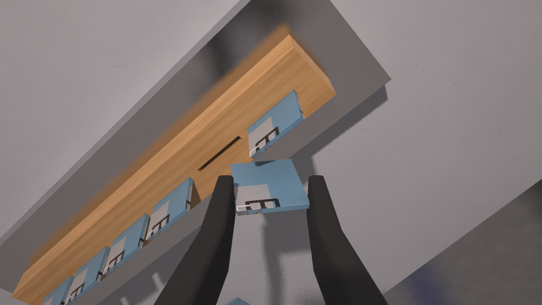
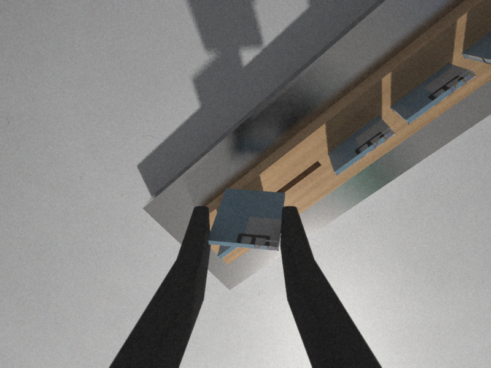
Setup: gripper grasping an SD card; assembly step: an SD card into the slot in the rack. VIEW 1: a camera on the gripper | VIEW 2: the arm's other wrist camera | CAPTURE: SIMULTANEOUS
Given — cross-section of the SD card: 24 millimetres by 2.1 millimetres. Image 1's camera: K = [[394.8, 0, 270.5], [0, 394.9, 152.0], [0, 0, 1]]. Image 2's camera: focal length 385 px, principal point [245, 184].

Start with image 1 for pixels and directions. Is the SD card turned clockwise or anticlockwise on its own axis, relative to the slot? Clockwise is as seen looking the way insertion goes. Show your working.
Across its leading end, its midline runs from [230, 166] to [290, 160]
Matched to the slot, that would run from [239, 183] to [283, 143]
So it's rolled about 42° clockwise
=> Clockwise
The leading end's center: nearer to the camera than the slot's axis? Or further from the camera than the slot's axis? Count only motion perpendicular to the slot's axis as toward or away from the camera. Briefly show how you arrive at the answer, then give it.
Image 1: leading end at [260, 163], slot at [219, 155]
Image 2: leading end at [255, 192], slot at [296, 180]
Let g be the gap along the axis, d the offset away from image 1's camera, and s the offset to the right in image 1
s ≈ 16.5 mm
In image 1 it looks 2.8 mm out along the axis: 0.58 g + 0.81 d - 0.07 s = 2.8
In image 2 it looks 3.5 mm out along the axis: 0.4 g - 0.91 d - 0.13 s = 3.5
Solving: g = 9.6 mm, d = -2.0 mm
=> Nearer
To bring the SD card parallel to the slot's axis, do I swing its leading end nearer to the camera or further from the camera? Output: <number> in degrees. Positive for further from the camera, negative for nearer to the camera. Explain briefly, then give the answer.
Leading end at [260, 163]
30 mm back along its center line: [273, 206]
If it were straight, that would be at [266, 217]
The difference has a component of 10.0 px nearer to the camera
At about 2.23 px/mm, that's 10.0 / 2.23 = 4.5 mm
Its back end leans asin(4.5 / 30) = 9° that way, so its leading end points further from the camera
=> -9
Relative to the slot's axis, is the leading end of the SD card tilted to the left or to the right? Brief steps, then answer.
Leading end at [260, 163]
30 mm back along its center line: [273, 206]
If it were straight, that would be at [266, 217]
The difference has a component of 6.2 px to the right
At about 3.03 px/mm, that's 6.2 / 3.03 = 2.0 mm
Its back end leans asin(2.0 / 30) = 4° that way, so its leading end points to the left
=> Left
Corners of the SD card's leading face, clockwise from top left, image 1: [230, 163], [290, 158], [290, 163], [230, 168]
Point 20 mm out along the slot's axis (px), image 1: [218, 186]
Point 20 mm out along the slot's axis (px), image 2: [298, 201]
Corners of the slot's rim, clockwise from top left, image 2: [272, 194], [317, 160], [321, 165], [275, 199]
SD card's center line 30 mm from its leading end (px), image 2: [243, 241]
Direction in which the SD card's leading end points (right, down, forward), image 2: [0.16, -0.53, 0.83]
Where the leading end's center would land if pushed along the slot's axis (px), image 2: [256, 182]
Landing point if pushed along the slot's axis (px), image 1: [259, 149]
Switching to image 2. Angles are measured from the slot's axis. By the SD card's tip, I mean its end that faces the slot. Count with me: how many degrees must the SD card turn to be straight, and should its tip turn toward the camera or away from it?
9 degrees, away from the camera.
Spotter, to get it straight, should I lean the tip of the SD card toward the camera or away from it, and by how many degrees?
Away from the camera, 9°
